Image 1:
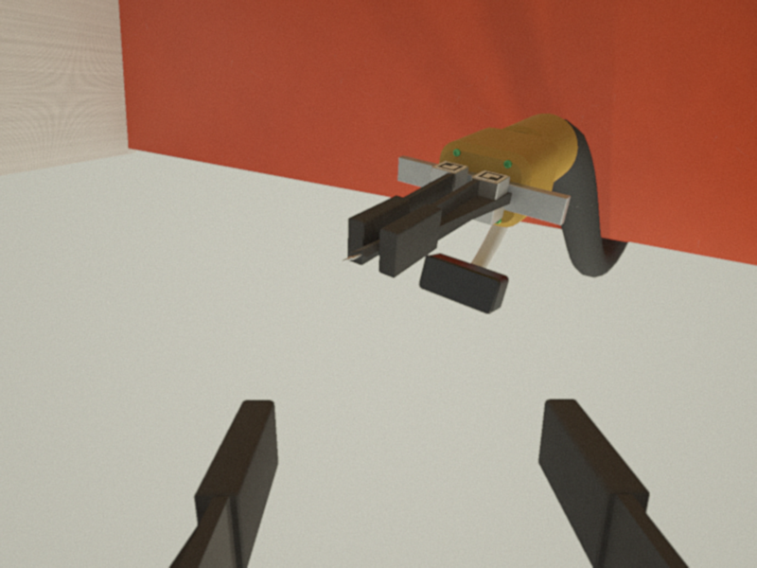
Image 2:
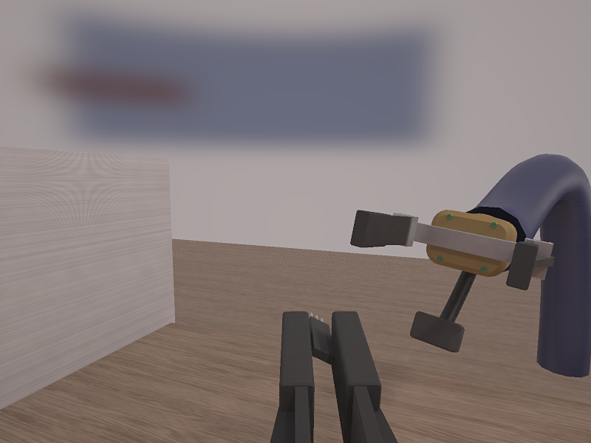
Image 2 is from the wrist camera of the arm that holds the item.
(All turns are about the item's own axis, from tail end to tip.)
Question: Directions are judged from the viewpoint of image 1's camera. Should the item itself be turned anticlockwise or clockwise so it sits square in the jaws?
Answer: clockwise
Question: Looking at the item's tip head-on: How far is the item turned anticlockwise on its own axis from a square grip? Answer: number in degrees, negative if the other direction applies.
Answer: 28
